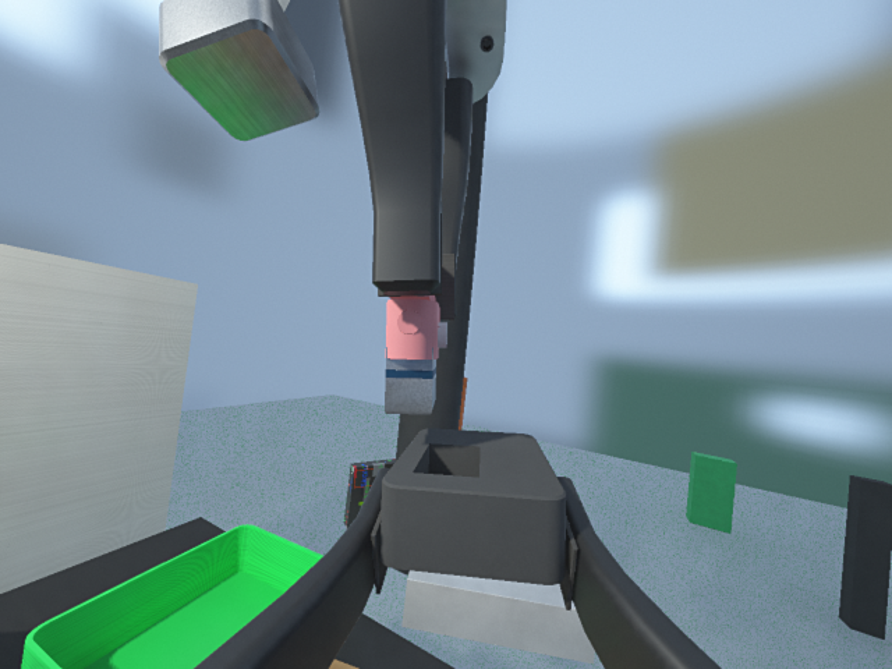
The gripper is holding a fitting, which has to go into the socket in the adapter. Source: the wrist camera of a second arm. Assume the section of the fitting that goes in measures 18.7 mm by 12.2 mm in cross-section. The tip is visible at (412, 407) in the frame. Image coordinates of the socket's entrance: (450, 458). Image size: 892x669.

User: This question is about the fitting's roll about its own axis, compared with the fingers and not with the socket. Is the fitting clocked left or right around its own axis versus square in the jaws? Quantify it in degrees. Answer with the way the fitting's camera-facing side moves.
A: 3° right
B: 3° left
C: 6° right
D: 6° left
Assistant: C
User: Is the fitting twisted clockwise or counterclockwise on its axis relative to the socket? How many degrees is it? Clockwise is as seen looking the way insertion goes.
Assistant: 6° counterclockwise
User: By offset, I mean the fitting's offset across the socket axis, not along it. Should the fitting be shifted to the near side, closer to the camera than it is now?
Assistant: Yes
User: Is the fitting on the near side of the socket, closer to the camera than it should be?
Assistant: No
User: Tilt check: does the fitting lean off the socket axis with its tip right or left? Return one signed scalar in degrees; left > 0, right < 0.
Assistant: 0
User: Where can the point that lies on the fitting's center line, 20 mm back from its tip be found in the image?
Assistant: (414, 338)
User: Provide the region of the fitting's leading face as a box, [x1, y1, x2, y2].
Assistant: [385, 401, 434, 414]
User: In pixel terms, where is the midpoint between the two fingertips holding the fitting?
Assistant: (423, 309)
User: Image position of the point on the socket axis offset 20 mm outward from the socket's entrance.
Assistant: (452, 377)
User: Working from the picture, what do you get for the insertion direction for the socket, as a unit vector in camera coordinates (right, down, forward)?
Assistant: [-0.03, 1.00, -0.02]
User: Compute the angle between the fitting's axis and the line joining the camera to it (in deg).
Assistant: 79
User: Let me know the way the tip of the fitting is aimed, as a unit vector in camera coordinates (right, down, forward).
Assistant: [-0.03, 1.00, -0.02]
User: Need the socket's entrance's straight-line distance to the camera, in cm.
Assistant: 8.3 cm
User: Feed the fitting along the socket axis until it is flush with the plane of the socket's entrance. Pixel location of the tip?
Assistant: (411, 442)
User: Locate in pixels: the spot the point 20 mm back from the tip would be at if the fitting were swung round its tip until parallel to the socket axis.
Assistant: (414, 338)
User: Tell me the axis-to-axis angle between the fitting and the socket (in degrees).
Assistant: 0
